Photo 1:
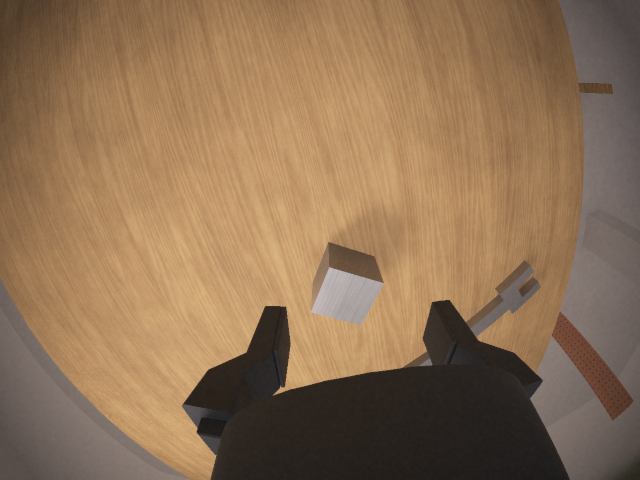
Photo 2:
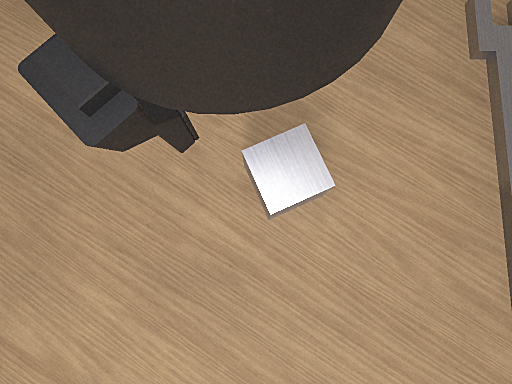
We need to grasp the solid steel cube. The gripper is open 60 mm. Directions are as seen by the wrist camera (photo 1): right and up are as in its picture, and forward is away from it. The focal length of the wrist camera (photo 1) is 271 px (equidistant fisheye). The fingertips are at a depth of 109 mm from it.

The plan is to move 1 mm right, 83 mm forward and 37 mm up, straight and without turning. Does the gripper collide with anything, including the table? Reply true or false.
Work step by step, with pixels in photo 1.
Path of the gripper's tip: (359, 325) to (345, 238)
Height above the table: 106 mm to 15 mm
Nothing is in the way.
Answer: false
